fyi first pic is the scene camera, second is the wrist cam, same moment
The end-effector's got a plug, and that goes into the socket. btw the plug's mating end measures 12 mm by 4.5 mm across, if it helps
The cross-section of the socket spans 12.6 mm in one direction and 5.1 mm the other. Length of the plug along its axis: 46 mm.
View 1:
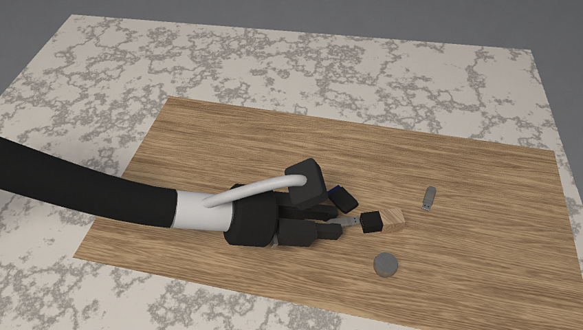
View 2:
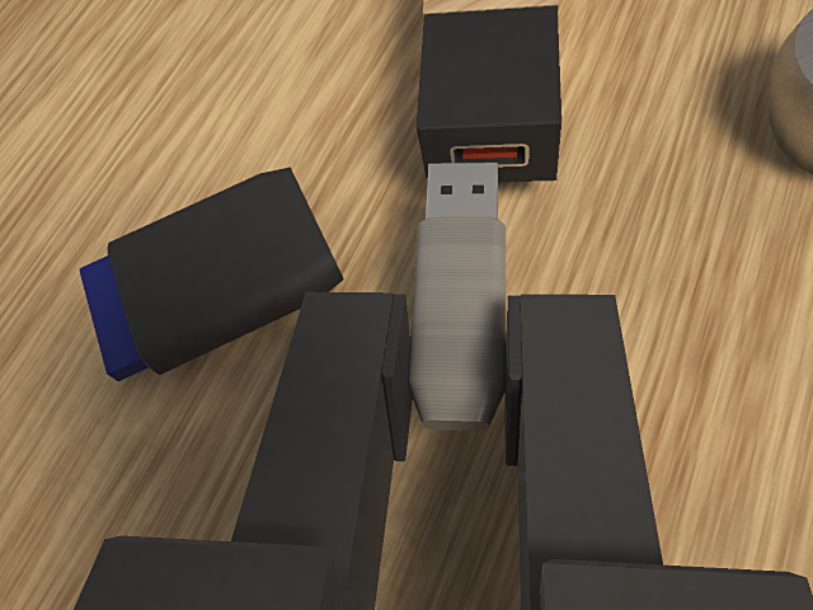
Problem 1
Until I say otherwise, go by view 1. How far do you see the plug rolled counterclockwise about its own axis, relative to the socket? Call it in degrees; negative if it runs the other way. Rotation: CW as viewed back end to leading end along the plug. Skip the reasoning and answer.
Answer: -2
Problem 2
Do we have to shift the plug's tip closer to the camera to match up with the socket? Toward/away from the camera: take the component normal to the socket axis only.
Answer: Yes
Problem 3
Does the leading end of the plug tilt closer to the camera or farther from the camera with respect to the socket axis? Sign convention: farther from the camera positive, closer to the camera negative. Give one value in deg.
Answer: 0
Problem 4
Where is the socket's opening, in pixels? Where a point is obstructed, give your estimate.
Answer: (362, 223)
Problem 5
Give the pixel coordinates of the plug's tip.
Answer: (358, 220)
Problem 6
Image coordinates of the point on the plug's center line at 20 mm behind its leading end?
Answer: (345, 222)
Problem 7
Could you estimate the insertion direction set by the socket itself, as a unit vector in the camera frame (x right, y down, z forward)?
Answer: [0.99, -0.11, 0.08]
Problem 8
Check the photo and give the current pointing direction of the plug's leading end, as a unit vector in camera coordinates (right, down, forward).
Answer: [0.99, -0.11, 0.09]
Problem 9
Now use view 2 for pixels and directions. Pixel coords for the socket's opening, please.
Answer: (489, 156)
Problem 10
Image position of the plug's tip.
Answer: (463, 170)
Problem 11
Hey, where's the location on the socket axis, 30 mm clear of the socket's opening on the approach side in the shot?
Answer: (487, 308)
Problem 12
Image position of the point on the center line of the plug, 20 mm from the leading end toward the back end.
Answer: (460, 270)
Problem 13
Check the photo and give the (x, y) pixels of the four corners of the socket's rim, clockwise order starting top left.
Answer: (453, 148), (525, 145), (525, 163), (455, 166)
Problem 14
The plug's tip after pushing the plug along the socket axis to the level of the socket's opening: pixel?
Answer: (464, 151)
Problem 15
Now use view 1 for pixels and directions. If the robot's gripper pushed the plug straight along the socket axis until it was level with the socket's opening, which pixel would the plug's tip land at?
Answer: (361, 220)
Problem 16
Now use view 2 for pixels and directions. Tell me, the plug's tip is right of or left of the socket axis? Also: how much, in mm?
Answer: 5 mm left
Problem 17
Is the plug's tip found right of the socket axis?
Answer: No
